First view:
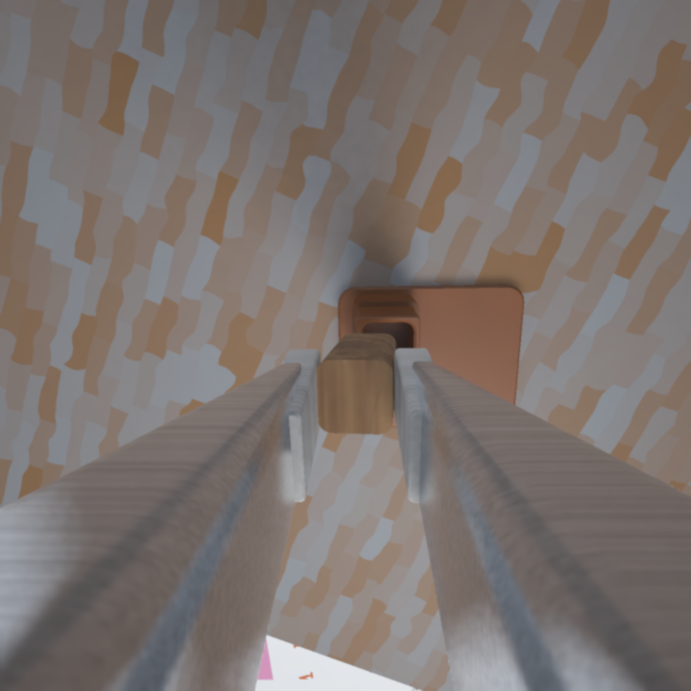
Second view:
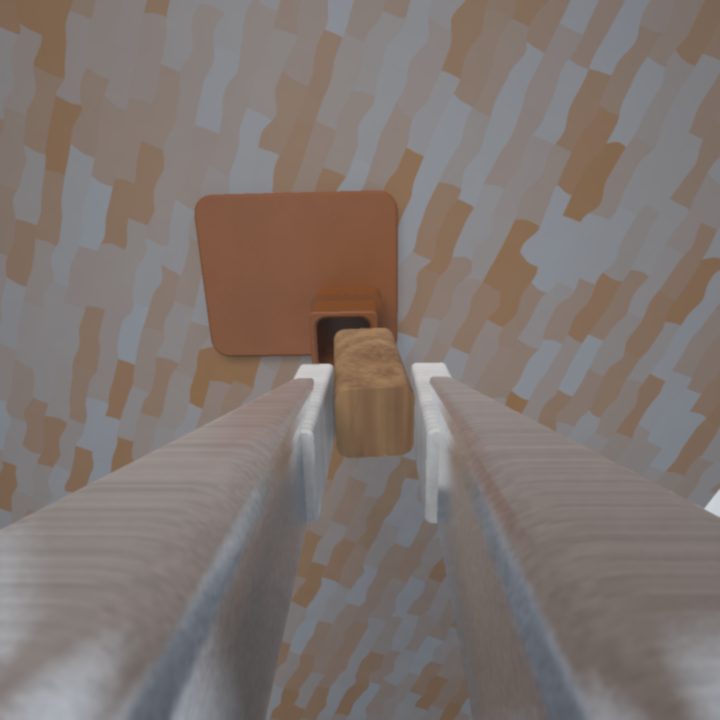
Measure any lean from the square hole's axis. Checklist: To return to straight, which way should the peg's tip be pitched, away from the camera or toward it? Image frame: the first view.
The tip should be pitched 5° toward the camera.
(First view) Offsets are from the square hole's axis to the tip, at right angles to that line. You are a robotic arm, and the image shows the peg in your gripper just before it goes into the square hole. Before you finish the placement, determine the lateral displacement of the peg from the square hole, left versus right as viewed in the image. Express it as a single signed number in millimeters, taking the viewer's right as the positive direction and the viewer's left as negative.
-7 mm
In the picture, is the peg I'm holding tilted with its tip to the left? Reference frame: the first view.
No
